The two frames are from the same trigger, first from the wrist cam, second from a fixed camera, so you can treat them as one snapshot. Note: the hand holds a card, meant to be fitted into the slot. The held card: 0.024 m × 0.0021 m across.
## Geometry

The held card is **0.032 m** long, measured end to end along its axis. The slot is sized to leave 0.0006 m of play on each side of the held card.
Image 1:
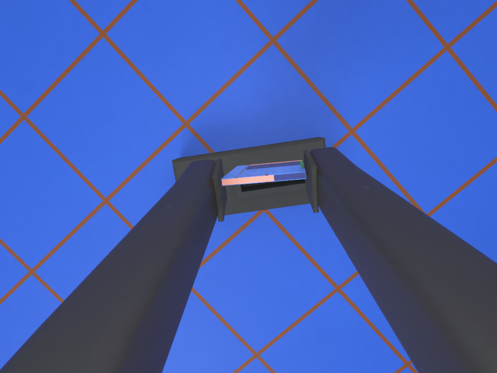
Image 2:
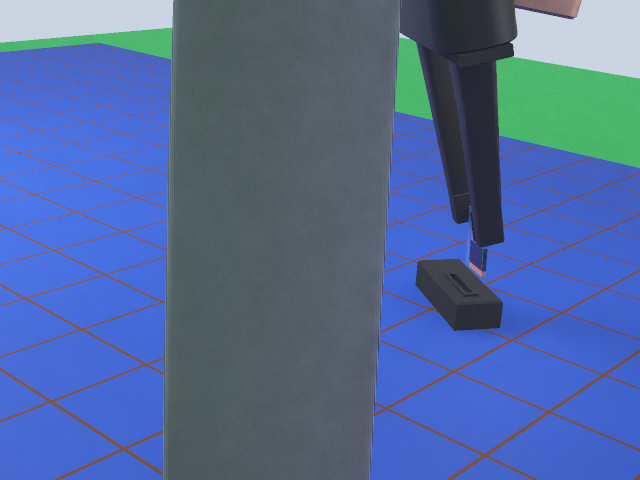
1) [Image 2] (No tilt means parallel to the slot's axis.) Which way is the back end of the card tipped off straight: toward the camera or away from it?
The back end is tipped away from the camera.
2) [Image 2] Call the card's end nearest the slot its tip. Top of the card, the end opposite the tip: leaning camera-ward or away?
Away
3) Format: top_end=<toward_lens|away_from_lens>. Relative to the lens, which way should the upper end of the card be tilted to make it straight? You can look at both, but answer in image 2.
top_end=toward_lens
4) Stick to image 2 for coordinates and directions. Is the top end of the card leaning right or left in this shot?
Left.
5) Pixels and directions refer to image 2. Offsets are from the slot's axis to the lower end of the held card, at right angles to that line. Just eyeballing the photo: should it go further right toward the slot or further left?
It should go further left.
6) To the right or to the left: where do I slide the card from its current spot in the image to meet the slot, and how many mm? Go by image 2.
To the left, 6.8 mm
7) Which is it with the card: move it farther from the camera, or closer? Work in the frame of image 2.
Move it closer to the camera, 3.5 mm.
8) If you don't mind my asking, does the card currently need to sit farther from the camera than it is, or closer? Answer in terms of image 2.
closer
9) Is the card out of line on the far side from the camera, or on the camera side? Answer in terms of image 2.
On the far side from the camera, 3.5 mm.
